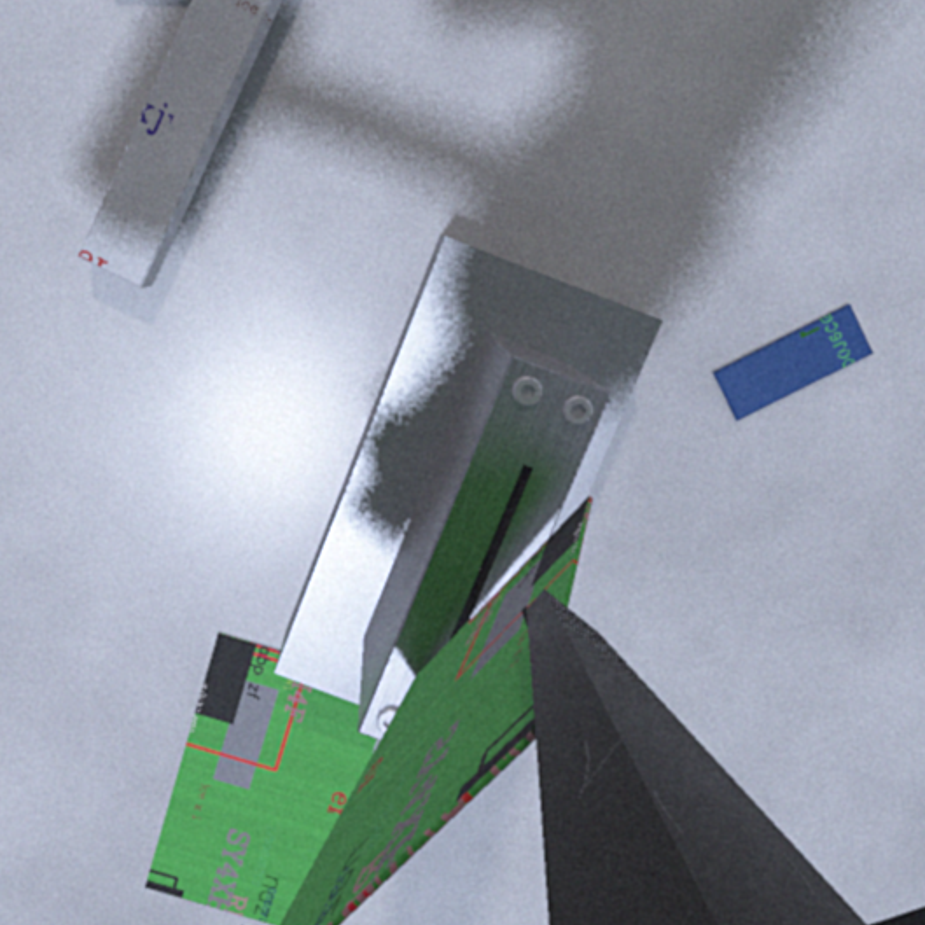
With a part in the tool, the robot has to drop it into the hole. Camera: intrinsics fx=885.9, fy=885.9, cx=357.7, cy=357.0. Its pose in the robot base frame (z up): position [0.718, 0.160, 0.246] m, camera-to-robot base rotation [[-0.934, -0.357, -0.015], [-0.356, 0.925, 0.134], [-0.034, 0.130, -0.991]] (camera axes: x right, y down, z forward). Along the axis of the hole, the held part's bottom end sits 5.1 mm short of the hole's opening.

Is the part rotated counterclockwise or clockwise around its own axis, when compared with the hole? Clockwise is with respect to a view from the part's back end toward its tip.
clockwise

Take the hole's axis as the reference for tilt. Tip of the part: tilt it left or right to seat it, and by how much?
Left by 16°

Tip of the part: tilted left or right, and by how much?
Right by 16°
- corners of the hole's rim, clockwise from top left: [523, 464], [533, 468], [432, 708], [422, 704]

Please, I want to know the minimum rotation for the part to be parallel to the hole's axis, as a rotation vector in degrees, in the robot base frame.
[6, -15, 0]

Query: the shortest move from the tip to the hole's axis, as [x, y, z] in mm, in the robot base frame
[3.1, 2.9, 0.0]
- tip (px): [499, 591]

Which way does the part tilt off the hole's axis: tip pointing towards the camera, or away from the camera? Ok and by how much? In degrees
5° away
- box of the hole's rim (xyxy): [422, 464, 533, 708]

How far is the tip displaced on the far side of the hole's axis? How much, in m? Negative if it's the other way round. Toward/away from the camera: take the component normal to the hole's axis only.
0.000
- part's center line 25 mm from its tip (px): [476, 646]

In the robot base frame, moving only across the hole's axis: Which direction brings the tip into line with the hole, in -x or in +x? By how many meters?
0.003 m +x
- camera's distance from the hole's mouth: 18.9 cm
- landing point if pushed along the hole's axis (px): [496, 582]
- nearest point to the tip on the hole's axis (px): [479, 599]
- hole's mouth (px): [476, 589]
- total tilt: 16°
